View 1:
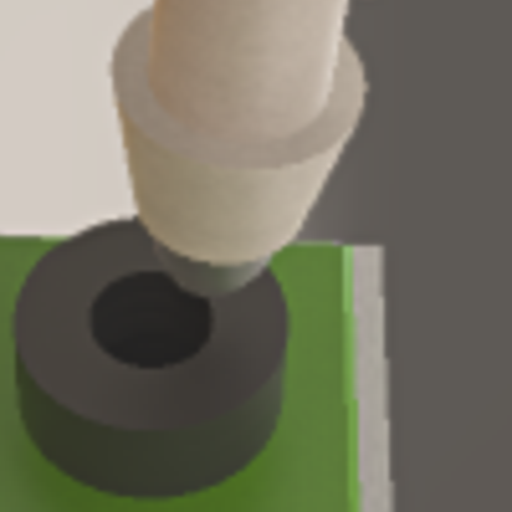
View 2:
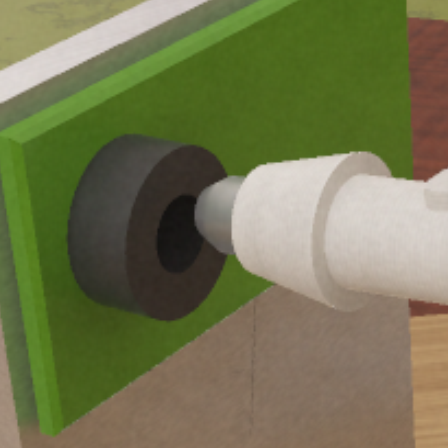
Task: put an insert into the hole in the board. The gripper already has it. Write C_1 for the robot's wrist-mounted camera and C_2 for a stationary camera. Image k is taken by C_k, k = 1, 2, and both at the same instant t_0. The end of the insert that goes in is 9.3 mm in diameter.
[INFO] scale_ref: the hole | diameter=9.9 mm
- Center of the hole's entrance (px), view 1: [151, 318]
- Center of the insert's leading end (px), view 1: [208, 266]
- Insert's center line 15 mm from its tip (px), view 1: [229, 135]
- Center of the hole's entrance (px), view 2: [181, 234]
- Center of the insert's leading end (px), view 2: [210, 212]
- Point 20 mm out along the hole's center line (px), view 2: [314, 265]
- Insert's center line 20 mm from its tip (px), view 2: [347, 230]
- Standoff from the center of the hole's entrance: 0.57 cm
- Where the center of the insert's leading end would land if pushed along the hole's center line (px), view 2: [173, 203]
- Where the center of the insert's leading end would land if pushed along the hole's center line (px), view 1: [206, 312]

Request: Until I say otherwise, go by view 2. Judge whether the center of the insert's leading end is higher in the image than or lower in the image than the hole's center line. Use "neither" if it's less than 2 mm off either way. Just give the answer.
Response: Higher

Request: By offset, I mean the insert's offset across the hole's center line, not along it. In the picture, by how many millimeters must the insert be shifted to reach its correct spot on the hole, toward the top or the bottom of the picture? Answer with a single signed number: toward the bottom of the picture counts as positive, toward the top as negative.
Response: +3.4 mm

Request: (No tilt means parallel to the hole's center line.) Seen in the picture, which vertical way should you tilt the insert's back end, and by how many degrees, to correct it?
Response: Down, 4°

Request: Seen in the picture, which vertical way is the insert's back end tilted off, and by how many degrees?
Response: Up, 4°

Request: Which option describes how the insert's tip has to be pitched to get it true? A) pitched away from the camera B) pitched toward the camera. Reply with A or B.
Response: B

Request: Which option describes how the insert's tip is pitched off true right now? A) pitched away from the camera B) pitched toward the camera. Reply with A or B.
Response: A

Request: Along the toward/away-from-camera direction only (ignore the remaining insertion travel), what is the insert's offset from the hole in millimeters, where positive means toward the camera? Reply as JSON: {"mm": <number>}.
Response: {"mm": 2.9}
